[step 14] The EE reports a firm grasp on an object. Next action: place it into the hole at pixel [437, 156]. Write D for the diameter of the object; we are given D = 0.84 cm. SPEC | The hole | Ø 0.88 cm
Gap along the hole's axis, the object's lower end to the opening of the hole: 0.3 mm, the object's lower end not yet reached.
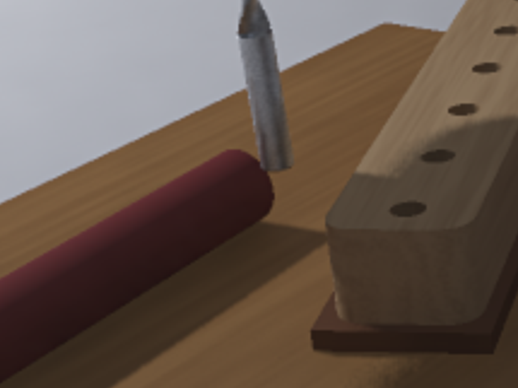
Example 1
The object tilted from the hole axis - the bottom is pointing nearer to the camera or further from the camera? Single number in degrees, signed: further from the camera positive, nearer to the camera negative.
-2
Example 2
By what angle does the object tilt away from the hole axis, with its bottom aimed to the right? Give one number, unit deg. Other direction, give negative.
+2
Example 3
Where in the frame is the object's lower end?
[278, 167]
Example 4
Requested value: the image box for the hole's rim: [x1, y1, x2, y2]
[420, 149, 455, 163]
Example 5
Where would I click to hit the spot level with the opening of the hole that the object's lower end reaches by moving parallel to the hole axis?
[278, 168]
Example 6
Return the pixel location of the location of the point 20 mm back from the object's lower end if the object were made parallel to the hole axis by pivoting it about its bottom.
[267, 91]
